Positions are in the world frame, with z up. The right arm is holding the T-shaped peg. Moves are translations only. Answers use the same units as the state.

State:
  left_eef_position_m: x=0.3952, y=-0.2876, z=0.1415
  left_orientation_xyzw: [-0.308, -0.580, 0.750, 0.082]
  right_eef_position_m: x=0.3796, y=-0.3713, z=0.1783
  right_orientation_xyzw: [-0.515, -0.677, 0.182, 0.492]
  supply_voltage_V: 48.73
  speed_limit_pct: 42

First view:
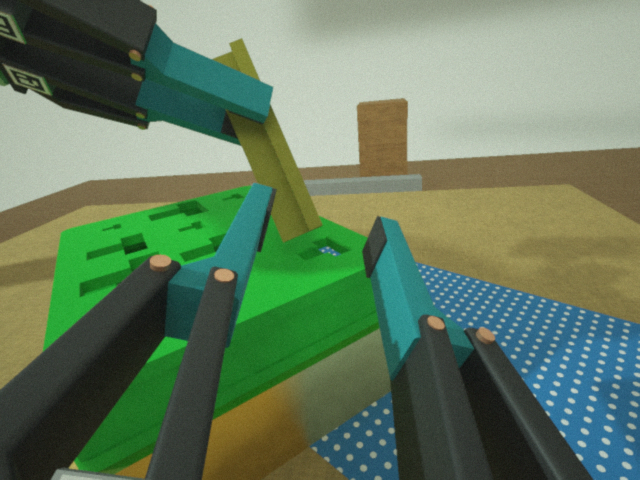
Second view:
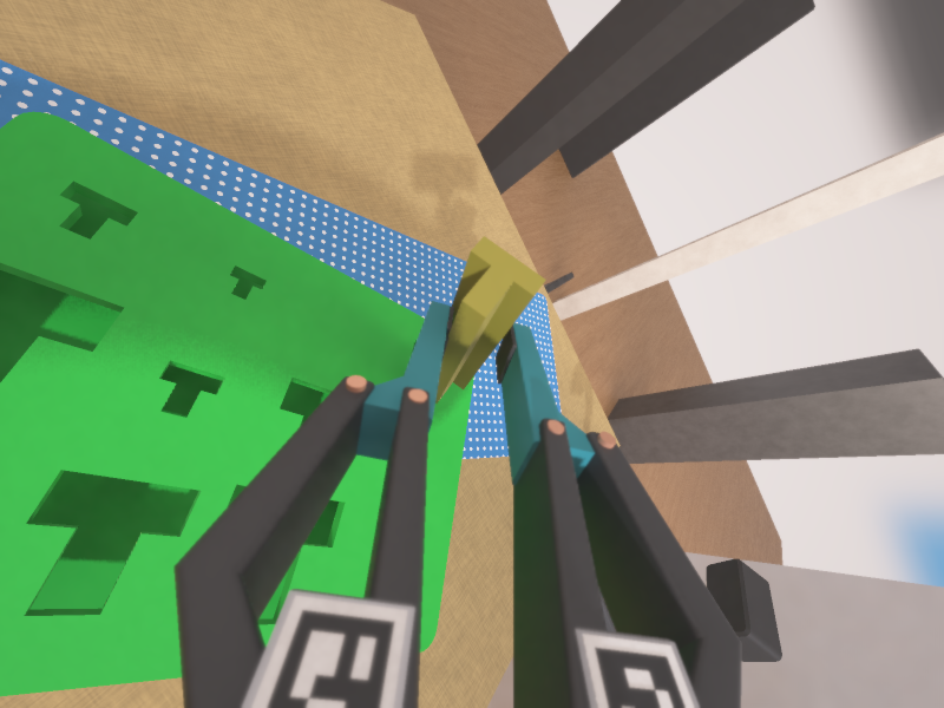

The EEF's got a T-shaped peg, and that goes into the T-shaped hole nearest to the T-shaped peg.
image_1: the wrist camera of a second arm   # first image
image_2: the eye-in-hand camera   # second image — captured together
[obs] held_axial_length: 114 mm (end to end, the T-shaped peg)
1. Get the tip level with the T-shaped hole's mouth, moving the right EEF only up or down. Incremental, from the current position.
x=0.0000, y=0.0000, z=-0.0153
